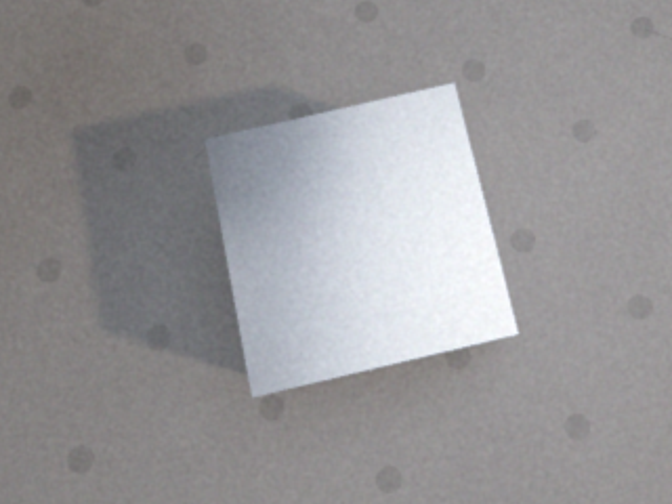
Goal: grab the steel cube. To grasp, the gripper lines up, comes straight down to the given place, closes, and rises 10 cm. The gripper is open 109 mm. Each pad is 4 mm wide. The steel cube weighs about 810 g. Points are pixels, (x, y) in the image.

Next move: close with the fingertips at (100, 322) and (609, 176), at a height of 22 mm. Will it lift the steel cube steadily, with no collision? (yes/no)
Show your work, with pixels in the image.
Way in: clear.
The fingers overlap it by 25 mm from their tips.
Width at the pads: 47 mm
Once gripped, the pads press on it head-on.
Weight: about 810 g
Center of mass: (367, 250), 1 mm horizontally from the middle of where it's gripped
The pads can hold that.
Answer: yes
